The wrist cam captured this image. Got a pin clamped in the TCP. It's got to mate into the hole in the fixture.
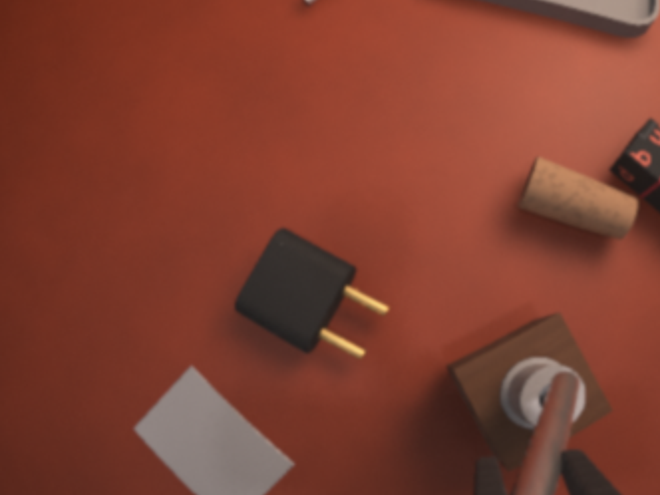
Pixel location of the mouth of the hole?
[553, 398]
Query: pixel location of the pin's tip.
[565, 384]
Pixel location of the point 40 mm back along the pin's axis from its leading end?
[542, 464]
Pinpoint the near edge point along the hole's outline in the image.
[539, 394]
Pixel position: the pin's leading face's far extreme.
[578, 389]
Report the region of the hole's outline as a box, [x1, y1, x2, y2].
[538, 383, 568, 412]
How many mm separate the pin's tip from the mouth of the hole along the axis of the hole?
11.7 mm
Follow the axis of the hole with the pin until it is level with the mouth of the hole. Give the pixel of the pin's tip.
[553, 382]
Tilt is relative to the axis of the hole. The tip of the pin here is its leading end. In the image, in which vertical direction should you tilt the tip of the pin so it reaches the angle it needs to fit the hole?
Down
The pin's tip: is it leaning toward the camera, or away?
away
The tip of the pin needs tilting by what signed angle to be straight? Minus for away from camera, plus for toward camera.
+15°
